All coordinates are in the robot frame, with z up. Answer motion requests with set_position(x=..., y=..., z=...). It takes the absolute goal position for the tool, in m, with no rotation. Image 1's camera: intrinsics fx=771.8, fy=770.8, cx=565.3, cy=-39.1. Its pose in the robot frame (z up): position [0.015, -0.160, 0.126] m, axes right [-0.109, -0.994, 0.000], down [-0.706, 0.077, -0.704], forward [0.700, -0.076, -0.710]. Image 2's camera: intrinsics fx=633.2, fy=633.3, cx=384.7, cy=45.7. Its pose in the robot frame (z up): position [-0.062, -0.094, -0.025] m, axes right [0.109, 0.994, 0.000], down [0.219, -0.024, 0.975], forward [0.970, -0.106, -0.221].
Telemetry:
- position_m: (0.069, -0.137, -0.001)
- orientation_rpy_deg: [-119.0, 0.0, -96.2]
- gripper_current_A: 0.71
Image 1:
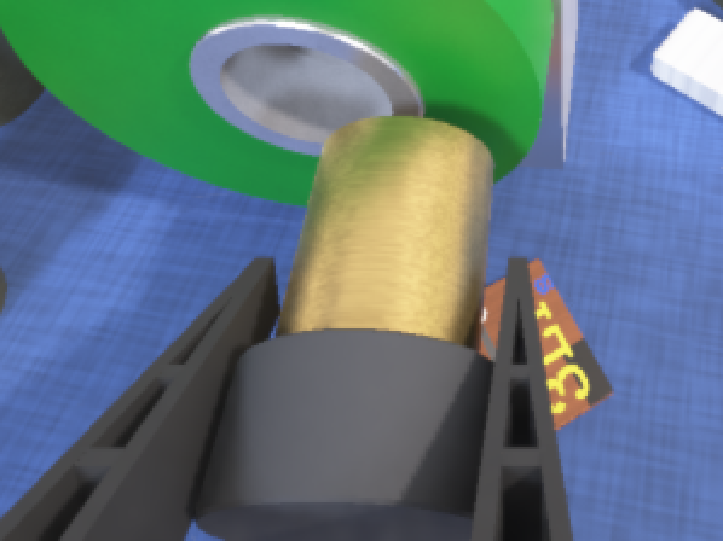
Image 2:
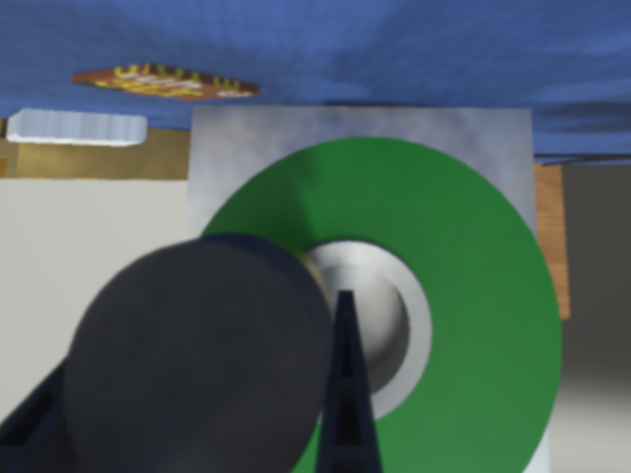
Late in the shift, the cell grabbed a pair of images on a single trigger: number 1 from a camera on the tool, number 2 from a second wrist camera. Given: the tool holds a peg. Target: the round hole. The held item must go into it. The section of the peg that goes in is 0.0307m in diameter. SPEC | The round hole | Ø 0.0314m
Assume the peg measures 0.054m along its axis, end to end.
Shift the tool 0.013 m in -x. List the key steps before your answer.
Now at (0.069, -0.137, -0.001)
Move by (-0.013, 0.000, 0.000)
x: 0.069 - 0.013 = 0.056
y: -0.137 + 0.000 = -0.137
z: -0.001 + 0.000 = -0.001
So: set_position(x=0.056, y=-0.137, z=-0.001)
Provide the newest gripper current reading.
0.71 A
